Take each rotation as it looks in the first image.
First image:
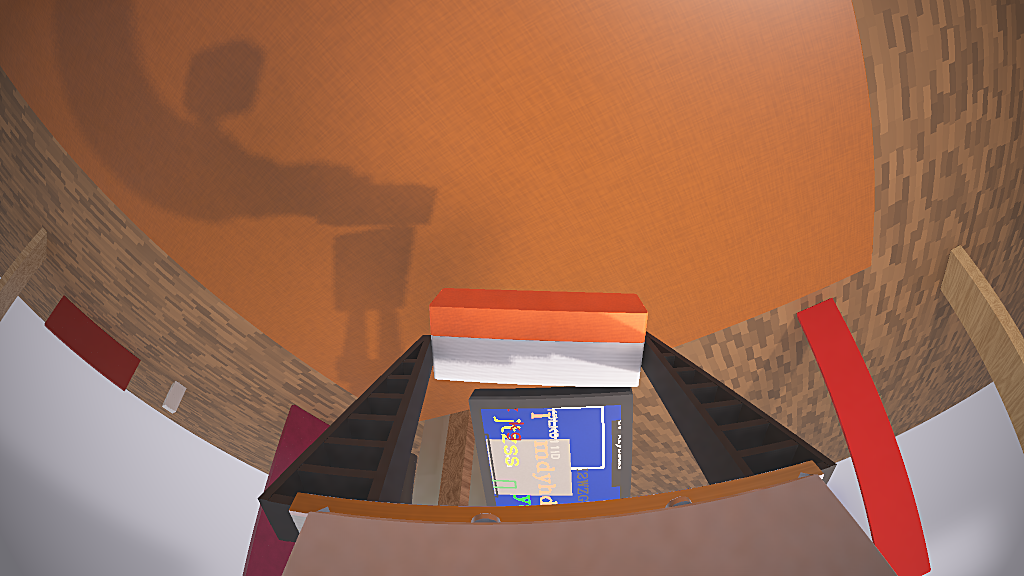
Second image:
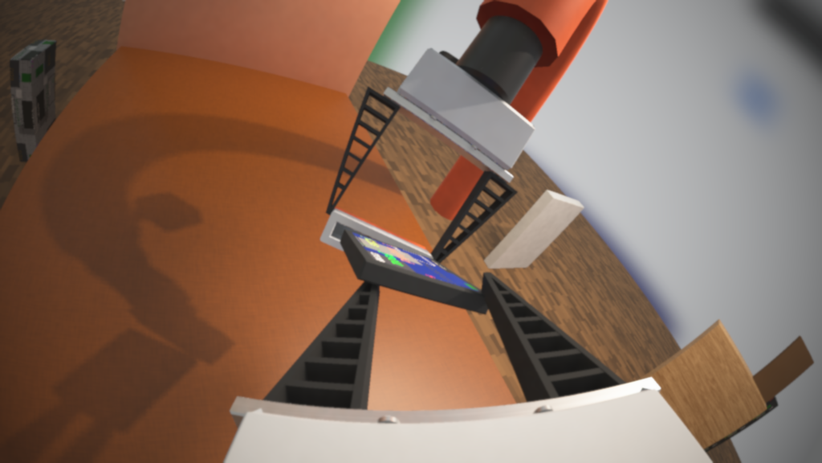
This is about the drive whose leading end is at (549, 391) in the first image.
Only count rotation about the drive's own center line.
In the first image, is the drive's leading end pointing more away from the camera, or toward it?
Toward
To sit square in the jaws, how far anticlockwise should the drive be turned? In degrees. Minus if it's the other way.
-21
